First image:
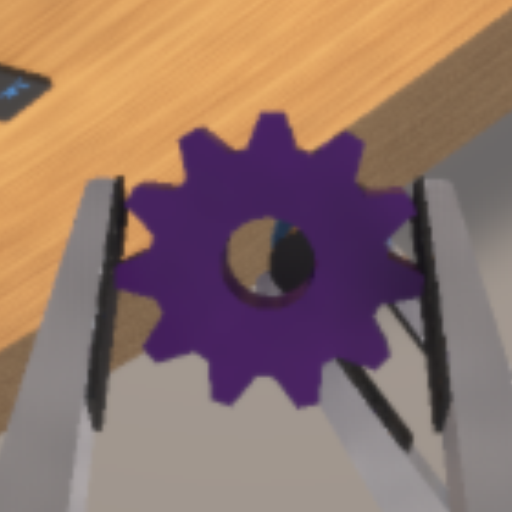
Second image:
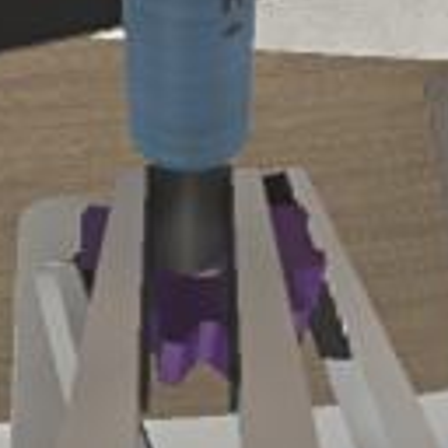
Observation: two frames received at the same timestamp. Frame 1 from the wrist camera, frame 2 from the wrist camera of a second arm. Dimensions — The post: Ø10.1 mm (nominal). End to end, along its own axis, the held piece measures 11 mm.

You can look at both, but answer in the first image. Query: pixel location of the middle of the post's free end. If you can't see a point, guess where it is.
x=303, y=265

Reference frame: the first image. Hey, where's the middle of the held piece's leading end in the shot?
x=271, y=253

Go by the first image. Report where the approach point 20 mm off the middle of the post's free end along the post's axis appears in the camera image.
x=286, y=288

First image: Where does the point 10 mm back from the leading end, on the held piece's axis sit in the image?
x=268, y=263

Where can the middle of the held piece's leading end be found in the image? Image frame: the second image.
x=200, y=247

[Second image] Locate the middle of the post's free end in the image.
x=189, y=249

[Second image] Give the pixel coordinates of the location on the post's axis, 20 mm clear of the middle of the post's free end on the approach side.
x=188, y=323

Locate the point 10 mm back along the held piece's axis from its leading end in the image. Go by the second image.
x=195, y=287

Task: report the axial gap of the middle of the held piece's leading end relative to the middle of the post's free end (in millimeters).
5

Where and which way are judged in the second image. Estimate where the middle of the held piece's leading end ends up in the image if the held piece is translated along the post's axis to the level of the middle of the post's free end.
x=200, y=229

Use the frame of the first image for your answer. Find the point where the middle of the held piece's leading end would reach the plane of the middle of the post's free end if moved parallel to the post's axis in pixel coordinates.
x=276, y=248

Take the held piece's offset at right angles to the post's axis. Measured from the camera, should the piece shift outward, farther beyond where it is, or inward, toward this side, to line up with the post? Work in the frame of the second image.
Inward

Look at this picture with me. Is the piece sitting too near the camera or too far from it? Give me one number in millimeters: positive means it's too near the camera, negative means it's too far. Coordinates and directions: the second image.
-4 mm

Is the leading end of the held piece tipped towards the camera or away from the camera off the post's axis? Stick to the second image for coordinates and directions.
away

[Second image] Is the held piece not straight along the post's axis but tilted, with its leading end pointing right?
yes

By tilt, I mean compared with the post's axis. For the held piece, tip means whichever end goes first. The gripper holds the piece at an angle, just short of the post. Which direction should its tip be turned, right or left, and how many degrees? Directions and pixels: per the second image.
Left, 4 degrees

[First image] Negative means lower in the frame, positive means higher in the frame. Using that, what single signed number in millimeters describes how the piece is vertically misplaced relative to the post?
+2 mm

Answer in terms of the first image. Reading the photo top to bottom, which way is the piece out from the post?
Toward the top
